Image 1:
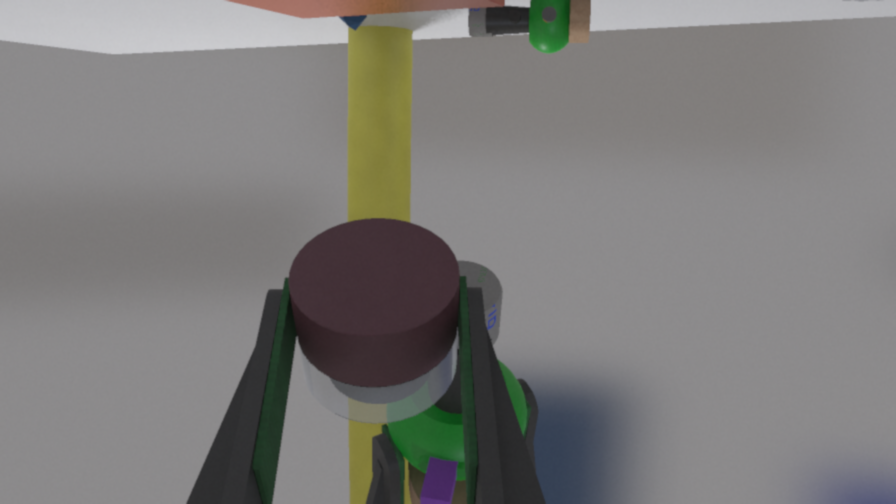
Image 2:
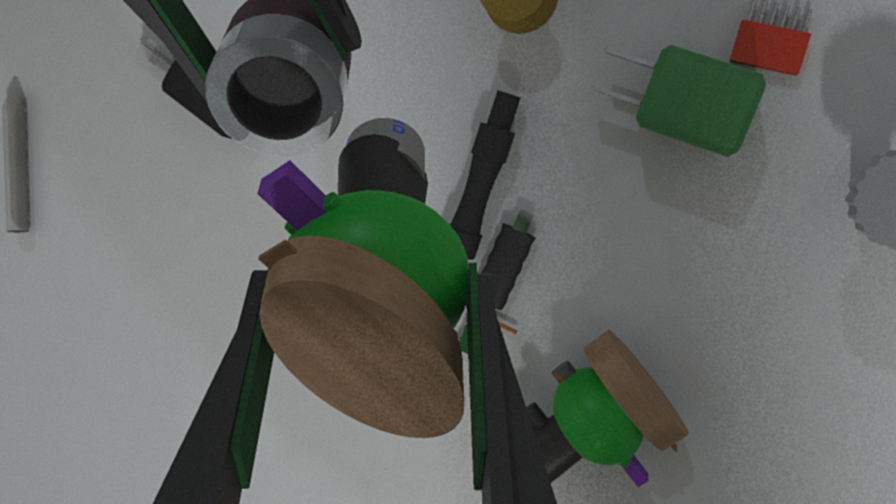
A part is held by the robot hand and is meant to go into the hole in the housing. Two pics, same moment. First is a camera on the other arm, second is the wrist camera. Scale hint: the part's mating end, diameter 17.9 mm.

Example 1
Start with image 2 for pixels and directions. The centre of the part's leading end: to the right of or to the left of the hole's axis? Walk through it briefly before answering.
Tip at (385, 150), hole at (274, 99)
Gap along the axis ≈ 0.8 mm
Pushed straight in, it lands at (385, 148)
Its miss has a component of 118.0 px to the right
Scale that way ≈ 4.56 px/mm
Offset = 118.0 / 4.56 = 25.9 mm
=> Right
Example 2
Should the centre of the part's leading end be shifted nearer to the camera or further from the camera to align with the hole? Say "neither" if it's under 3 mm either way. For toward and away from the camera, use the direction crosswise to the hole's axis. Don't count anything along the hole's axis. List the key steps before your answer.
Image 2: tip at (385, 150), hole at (274, 99)
Image 1: tip at (461, 287), hole at (380, 361)
Let g be the gap along the axis, d the offset away from image 2's camera, and s the offset to the right in image 2
s ≈ 25.9 mm
In image 2 it looks 2.9 mm out along the axis: 0.52 g + 0.85 d - 0.12 s = 2.9
In image 1 it looks -14.3 mm out along the axis: 0.64 g - 0.65 d - 0.41 s = -14.3
Solving: g = 0.9 mm, d = 6.5 mm
=> Nearer
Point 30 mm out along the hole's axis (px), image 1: (385, 449)
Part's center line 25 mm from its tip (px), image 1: (458, 362)
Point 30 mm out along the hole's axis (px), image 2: (250, 179)
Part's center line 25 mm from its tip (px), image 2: (380, 217)
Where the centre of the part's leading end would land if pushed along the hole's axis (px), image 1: (461, 284)
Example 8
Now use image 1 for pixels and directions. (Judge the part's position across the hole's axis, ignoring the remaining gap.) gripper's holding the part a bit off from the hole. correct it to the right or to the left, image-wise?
to the left
